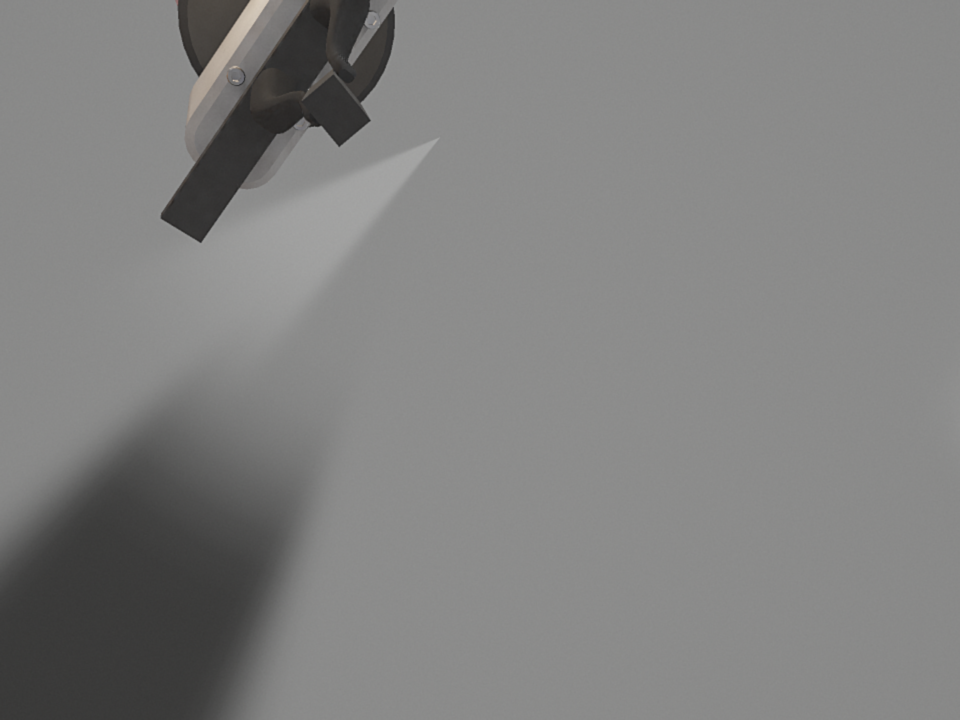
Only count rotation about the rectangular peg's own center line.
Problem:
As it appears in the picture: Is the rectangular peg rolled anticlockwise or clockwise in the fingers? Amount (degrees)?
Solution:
14 deg clockwise
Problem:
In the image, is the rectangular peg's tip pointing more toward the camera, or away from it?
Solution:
Toward
